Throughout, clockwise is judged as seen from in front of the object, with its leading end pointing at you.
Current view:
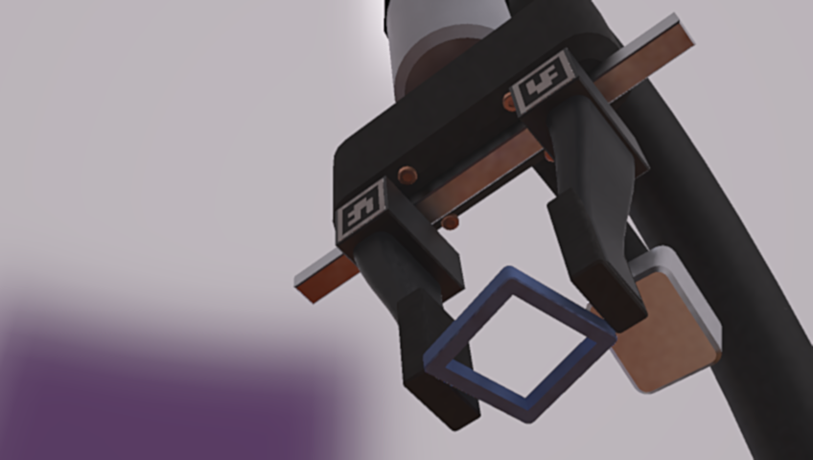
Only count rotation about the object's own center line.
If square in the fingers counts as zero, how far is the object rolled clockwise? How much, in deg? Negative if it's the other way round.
-16
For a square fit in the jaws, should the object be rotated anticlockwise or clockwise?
Clockwise
